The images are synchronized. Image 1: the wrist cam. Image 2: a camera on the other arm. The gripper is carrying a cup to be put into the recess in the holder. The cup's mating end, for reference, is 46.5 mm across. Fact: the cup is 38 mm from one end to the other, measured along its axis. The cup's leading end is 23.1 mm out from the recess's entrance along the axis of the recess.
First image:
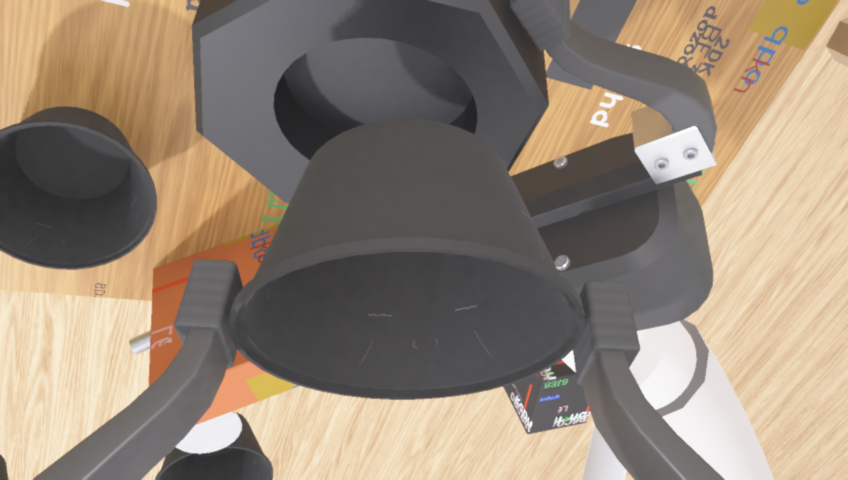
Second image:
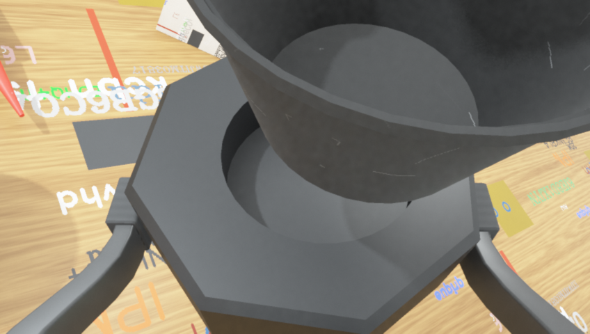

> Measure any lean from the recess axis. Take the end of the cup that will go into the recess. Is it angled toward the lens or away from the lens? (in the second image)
Away from the lens
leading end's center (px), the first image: (406, 189)

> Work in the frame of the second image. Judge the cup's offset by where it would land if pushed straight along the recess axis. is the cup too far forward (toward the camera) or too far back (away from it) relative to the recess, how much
too far forward, 2 mm

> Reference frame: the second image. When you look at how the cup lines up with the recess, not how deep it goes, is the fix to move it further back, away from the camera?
Yes
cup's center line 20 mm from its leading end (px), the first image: (407, 264)
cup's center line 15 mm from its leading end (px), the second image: (387, 49)
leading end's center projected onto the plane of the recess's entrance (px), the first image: (410, 115)
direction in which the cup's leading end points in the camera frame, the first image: [-0.02, -0.84, 0.54]
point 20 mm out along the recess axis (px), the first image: (369, 182)
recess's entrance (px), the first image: (375, 119)
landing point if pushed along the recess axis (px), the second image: (353, 164)
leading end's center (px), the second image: (369, 102)

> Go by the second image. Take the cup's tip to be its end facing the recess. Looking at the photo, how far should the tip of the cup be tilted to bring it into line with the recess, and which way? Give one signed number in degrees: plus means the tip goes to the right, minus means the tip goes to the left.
3°

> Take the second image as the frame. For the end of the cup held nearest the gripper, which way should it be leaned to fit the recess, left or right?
left
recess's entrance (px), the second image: (321, 150)
